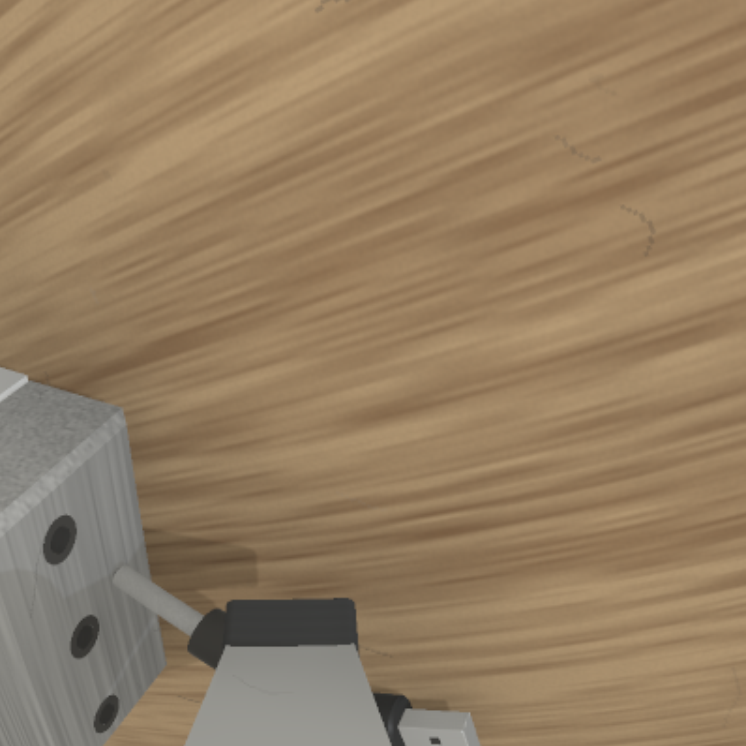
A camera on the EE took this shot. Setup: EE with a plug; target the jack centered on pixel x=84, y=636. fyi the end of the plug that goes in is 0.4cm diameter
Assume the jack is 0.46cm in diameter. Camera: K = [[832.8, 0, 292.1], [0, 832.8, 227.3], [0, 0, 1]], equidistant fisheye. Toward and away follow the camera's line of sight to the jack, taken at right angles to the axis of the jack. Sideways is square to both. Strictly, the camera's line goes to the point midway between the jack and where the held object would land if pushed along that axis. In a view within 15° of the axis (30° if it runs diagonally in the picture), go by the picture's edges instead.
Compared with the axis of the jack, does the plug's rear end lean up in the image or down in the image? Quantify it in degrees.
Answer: down, 13 degrees
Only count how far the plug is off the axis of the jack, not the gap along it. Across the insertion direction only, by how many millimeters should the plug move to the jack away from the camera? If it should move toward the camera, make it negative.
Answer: -1.5 mm
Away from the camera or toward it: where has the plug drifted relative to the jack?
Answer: Away from it
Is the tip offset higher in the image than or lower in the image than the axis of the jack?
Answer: higher
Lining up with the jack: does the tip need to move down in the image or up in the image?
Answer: down
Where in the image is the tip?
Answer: (118, 573)
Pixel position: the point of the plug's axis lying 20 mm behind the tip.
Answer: (214, 637)
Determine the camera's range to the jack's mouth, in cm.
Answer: 14.0 cm
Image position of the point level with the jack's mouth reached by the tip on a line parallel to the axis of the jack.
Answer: (115, 572)
